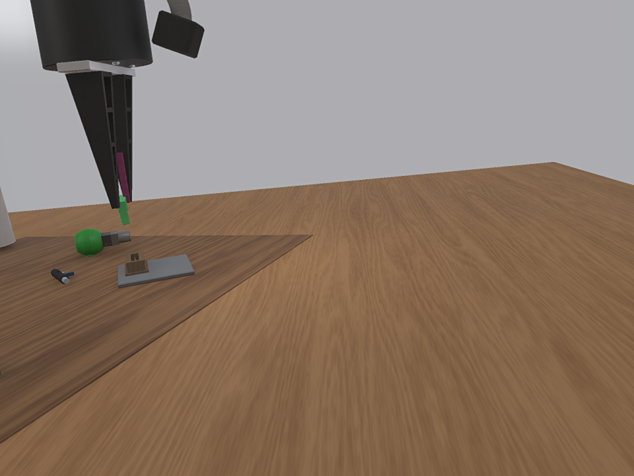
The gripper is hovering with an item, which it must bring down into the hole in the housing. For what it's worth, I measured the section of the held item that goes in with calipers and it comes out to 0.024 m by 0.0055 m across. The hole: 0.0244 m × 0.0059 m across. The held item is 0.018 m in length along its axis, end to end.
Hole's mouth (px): (134, 256)
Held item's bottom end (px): (125, 220)
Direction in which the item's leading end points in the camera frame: [0.12, 0.94, 0.33]
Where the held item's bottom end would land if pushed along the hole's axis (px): (131, 257)
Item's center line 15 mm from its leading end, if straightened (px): (121, 201)

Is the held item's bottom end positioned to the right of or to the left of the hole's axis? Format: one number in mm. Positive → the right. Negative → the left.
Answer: -2.2

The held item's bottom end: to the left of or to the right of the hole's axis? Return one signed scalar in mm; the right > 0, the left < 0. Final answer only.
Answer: -2.2

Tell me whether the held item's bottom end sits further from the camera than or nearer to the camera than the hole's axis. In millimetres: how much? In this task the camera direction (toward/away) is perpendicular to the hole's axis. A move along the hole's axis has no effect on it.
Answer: Hard to tell from this view: somewhere between 8.0 mm nearer and 8.0 mm further. A closer look or another angle would help.

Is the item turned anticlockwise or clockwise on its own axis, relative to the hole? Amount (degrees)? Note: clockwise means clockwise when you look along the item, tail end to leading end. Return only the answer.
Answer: Anticlockwise, 4°

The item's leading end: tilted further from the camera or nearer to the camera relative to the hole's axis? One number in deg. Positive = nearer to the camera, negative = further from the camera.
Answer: -5

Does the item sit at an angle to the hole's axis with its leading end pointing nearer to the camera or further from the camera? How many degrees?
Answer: Further, 5°

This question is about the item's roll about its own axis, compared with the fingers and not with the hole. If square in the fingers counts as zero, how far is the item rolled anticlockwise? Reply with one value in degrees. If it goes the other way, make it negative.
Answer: 24
